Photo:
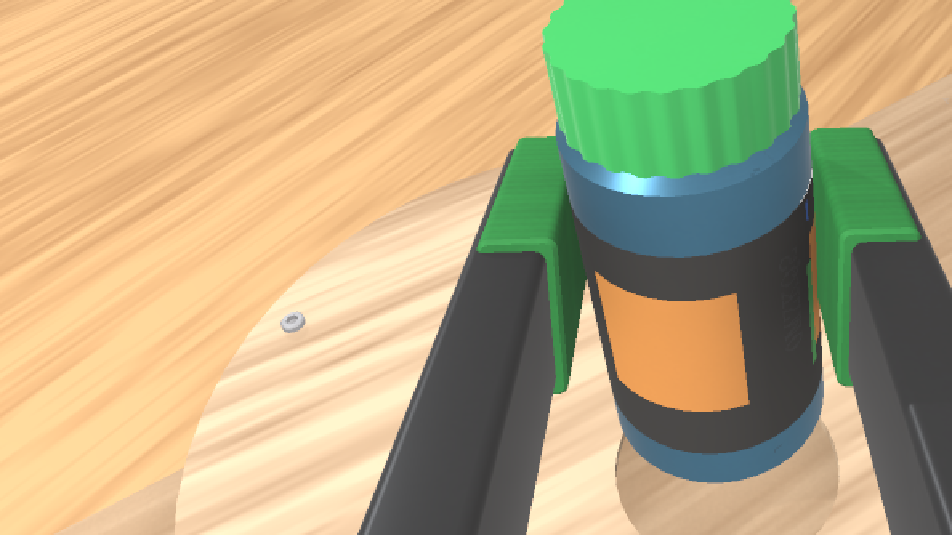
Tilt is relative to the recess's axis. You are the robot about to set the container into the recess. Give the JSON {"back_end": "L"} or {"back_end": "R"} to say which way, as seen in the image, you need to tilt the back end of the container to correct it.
{"back_end": "R"}
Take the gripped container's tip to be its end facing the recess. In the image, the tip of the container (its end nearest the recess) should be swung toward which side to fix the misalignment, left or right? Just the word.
left
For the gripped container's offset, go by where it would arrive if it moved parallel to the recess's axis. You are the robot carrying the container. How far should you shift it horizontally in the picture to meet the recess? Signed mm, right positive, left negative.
+0.8 mm
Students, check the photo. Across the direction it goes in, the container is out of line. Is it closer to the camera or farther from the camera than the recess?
Closer
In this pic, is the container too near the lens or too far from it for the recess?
Too near
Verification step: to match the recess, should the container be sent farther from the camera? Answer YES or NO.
YES
